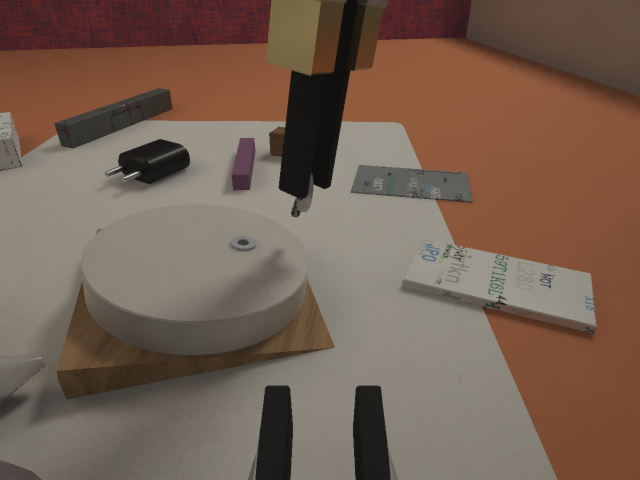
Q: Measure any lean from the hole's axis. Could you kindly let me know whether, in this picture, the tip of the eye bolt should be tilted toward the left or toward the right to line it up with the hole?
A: The tip should be tilted toward the right.
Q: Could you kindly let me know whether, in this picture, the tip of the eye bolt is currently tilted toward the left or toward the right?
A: The tip is tilted toward the left.
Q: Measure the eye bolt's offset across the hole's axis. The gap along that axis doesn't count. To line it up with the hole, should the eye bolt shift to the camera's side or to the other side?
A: the camera's side
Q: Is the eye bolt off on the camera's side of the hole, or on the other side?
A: the other side
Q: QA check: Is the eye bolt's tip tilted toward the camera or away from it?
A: The tip is tilted 27° away from the camera.
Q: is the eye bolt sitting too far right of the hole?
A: yes
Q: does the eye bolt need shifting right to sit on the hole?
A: no
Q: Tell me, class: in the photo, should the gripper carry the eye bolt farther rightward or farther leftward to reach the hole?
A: It should carry it farther leftward.
